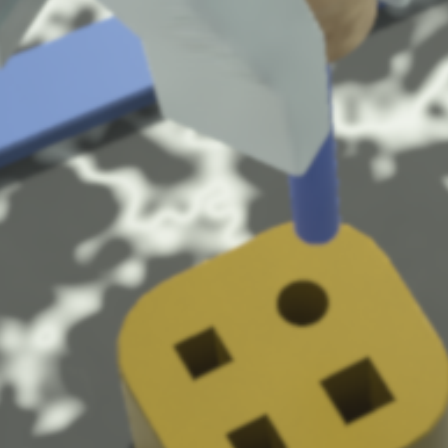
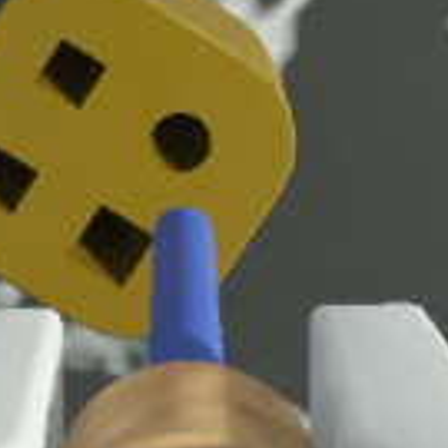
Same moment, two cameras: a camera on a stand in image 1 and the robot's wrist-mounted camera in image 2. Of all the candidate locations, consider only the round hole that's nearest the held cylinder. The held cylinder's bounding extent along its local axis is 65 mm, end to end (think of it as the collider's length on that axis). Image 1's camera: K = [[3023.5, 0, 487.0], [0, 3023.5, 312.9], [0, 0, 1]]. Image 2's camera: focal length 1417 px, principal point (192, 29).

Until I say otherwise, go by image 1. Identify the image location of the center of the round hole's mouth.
(302, 303)

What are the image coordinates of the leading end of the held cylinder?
(316, 226)

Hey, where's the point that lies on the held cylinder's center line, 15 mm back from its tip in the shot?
(312, 170)

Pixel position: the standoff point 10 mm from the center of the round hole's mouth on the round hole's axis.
(299, 269)

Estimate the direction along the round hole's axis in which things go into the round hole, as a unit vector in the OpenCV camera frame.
[-0.01, 0.46, 0.89]

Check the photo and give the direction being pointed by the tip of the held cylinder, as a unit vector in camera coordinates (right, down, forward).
[-0.01, 0.46, 0.89]

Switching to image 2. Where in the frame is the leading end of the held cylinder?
(182, 233)

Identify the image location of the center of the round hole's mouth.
(180, 142)

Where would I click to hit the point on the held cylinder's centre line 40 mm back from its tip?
(185, 399)

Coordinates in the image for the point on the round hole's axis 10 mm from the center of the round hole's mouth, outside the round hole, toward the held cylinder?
(181, 164)

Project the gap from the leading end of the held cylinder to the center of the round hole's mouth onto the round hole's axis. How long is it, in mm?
24.7 mm

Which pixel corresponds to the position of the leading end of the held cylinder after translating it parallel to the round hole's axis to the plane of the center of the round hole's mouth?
(180, 168)

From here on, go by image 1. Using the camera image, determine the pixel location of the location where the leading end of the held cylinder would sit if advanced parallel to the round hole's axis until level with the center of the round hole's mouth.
(323, 312)

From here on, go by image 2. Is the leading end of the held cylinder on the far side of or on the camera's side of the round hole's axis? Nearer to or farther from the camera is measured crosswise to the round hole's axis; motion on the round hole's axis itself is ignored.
Far side

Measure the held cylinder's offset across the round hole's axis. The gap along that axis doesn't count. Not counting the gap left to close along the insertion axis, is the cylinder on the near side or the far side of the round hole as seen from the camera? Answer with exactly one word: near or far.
far

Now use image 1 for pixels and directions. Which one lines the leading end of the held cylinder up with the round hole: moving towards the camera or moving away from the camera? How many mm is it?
Away, 1.8 mm

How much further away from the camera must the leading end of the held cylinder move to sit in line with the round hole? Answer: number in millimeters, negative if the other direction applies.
1.8

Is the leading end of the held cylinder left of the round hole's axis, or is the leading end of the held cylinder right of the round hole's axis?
Right
